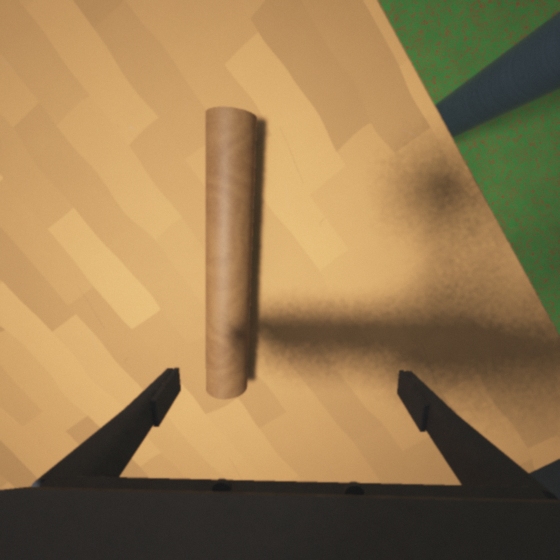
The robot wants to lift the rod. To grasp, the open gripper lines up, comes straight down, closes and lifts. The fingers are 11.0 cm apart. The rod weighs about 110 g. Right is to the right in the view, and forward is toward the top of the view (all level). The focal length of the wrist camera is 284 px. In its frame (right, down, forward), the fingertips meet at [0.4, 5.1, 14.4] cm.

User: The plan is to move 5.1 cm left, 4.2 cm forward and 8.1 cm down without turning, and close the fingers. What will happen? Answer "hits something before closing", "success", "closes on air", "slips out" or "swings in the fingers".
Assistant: success
